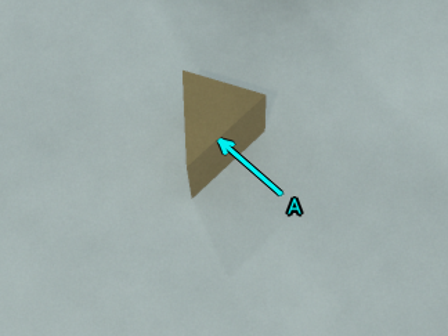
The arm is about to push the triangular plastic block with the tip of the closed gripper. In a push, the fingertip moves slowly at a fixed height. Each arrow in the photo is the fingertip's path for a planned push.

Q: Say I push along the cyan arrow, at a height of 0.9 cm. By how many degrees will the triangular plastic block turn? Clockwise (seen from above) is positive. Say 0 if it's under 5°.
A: 0
